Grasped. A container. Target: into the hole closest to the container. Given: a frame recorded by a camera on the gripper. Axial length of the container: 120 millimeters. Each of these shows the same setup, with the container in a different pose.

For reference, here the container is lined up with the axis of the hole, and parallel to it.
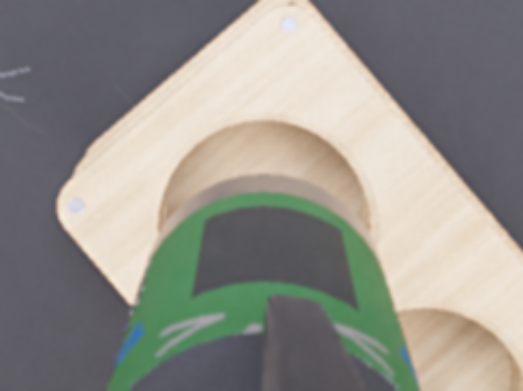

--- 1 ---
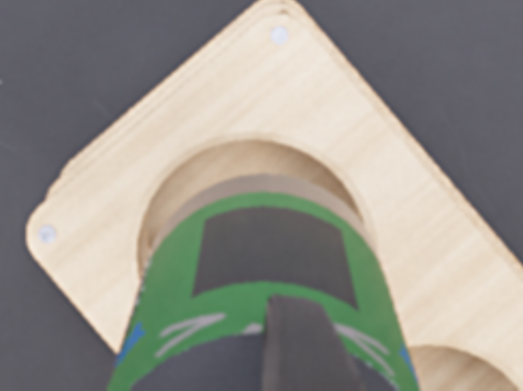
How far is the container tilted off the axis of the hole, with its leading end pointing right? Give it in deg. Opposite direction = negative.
0
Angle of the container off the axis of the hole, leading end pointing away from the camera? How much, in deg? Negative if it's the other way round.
0
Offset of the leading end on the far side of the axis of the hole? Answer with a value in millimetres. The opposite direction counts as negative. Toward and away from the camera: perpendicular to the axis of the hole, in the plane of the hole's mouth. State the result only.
1
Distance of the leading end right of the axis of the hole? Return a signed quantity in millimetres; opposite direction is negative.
3

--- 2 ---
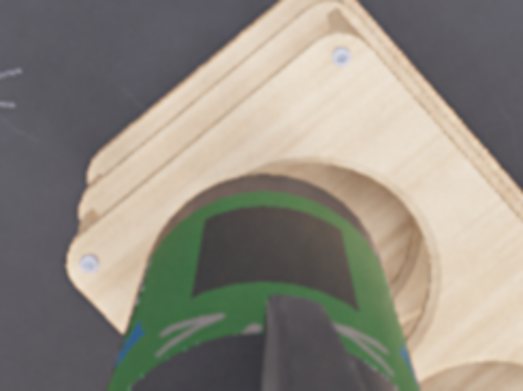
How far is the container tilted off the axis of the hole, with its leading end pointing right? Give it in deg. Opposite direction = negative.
1
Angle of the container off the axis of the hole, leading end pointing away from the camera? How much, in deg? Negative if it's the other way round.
11
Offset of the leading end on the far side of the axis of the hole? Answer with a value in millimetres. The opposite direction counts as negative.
-2
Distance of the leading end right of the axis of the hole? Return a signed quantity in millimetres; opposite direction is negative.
-10
